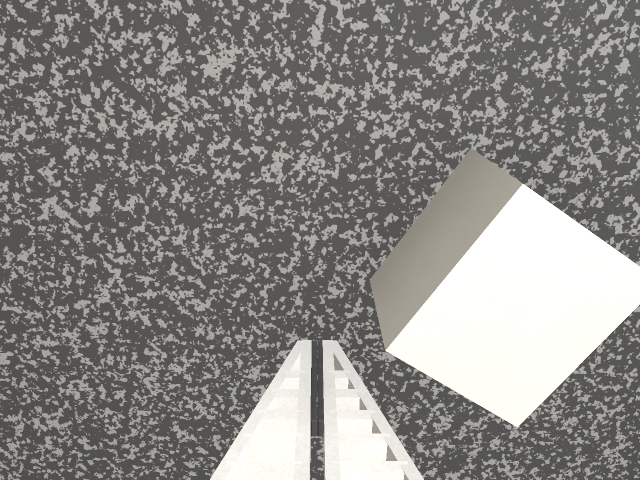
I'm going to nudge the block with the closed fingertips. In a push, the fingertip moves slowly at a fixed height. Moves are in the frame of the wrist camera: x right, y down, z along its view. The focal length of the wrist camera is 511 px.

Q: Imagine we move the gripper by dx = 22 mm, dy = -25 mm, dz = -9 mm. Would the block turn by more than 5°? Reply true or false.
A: true
